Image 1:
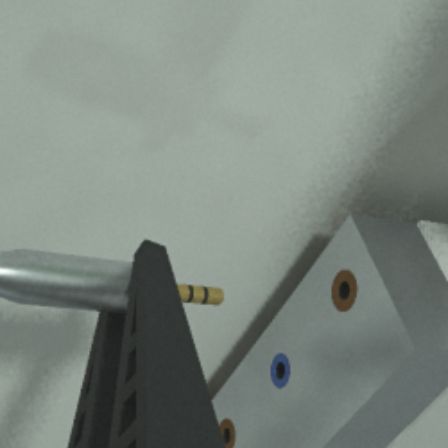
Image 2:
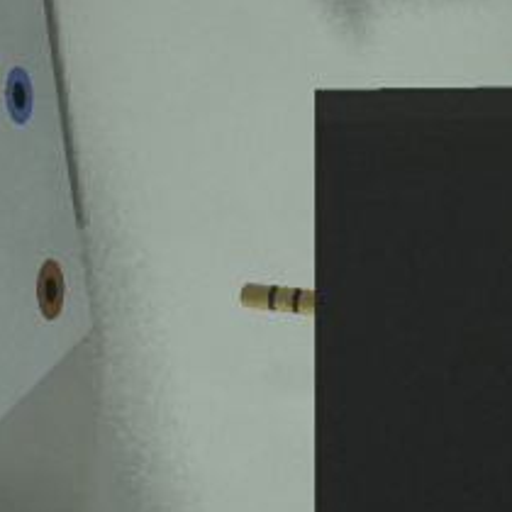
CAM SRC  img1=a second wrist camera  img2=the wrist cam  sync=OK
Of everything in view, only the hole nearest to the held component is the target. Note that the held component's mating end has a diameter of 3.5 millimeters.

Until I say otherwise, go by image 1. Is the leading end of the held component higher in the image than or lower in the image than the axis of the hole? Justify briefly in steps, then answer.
Tip at [220, 296], hole at [344, 290]
Gap along the axis ≈ 31.9 mm
Pushed straight in, it lands at [348, 305]
Its miss has a component of 14.5 px toward the bottom of the picture
Scale that way ≈ 4.59 px/mm
Offset = 14.5 / 4.59 = 3.2 mm
Answer: lower

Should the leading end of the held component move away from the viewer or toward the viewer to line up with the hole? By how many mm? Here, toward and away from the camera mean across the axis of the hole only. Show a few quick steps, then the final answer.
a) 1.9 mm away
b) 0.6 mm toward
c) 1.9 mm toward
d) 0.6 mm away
Image 1: tip at [220, 296], hole at [344, 290]
Image 2: tip at [243, 294], hole at [50, 289]
Let g be the gap along the axis, d the offset away from image 1's camera, and s the offset downward in image 1
s ≈ 3.2 mm
In image 1 it looks 24.2 mm out along the axis: 0.8 g + 0.6 d - 0.01 s = 24.2
In image 2 it looks 0.7 mm across the axis (down is positive): -0.94 d - 0.35 s = 0.7
Solving: g = 31.7 mm, d = -1.9 mm
Answer: a

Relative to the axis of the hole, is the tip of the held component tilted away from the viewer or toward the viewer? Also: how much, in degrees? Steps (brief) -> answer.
If it were straight, the held component would be seen about 61° from end-on
It's seen about 54° from end-on
Its tail end leans 61 - 54 = 7° toward the viewer, so its tip points away from the viewer
Answer: 7 deg away

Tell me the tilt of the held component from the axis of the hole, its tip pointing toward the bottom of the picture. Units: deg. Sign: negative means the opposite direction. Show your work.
Tip at [220, 296]
30 mm back along its center line: [86, 283]
If it were straight, that would be at [78, 285]
The difference has a component of 2.7 px toward the top of the picture
At about 5.47 px/mm, that's 2.7 / 5.47 = 0.5 mm
Its tail end leans asin(0.5 / 30) = 1° that way, so its tip points toward the bottom of the picture
Answer: 1
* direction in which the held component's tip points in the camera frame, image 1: [0.85, 0.16, 0.51]
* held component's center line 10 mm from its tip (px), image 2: [311, 302]
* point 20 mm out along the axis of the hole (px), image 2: [173, 290]
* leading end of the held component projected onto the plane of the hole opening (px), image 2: [39, 294]
